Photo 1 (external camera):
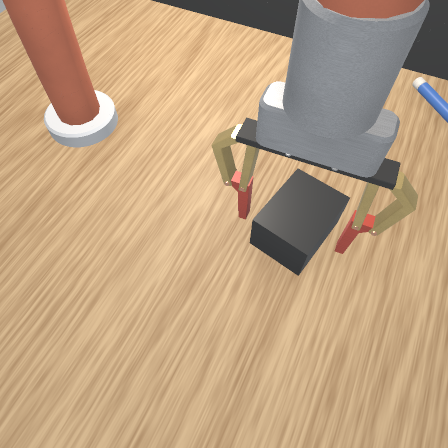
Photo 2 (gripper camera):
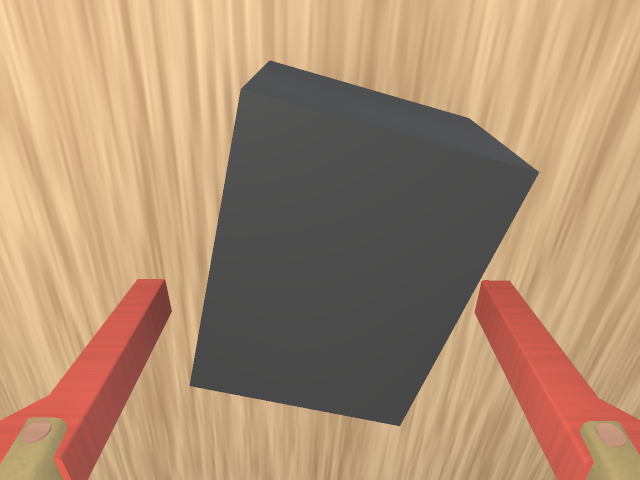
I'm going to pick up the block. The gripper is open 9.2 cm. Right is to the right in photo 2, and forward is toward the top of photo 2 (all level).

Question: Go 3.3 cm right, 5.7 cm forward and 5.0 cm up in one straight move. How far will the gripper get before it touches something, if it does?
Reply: All the way
